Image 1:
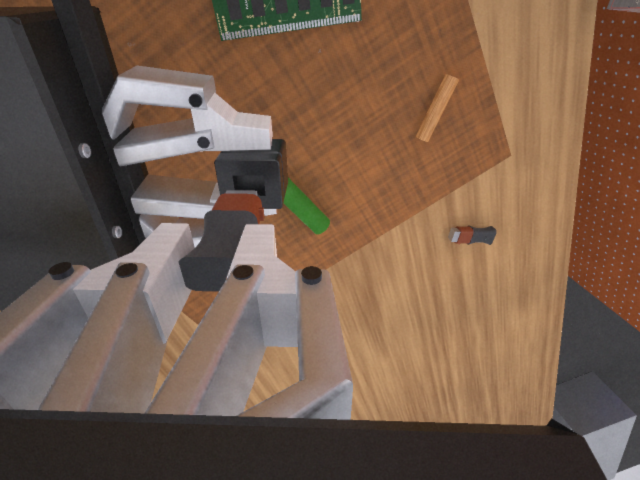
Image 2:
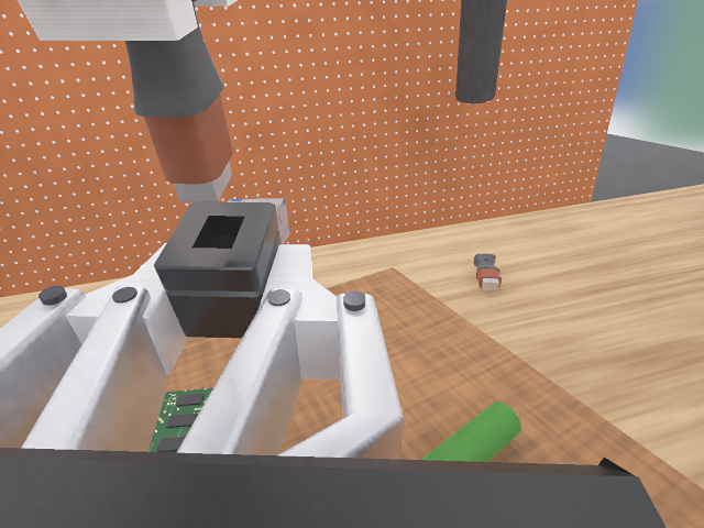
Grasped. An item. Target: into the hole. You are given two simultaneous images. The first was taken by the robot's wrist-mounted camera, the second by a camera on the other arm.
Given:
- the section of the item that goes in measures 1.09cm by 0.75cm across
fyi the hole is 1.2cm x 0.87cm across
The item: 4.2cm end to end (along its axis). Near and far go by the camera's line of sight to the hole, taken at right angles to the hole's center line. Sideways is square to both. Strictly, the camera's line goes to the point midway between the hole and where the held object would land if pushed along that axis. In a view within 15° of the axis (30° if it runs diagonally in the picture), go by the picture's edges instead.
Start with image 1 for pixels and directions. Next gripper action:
It's lined up and straight, so push it straight in.

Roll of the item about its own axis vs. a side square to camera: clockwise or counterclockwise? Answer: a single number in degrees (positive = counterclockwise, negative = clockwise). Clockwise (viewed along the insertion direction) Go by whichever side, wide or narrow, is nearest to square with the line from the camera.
27
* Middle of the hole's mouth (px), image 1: (249, 185)
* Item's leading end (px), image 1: (243, 199)
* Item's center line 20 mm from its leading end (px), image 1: (230, 229)
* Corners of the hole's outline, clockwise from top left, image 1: (232, 175), (263, 175), (265, 195), (235, 195)
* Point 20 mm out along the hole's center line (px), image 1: (238, 212)
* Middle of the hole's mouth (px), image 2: (219, 231)
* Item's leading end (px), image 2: (207, 188)
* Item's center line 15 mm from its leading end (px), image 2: (187, 115)
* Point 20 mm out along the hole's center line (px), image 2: (195, 146)
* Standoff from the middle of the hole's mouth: 11 mm
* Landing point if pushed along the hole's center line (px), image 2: (219, 231)
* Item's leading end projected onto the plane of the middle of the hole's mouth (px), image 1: (249, 185)

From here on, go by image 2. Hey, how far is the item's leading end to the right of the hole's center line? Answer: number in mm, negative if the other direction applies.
0
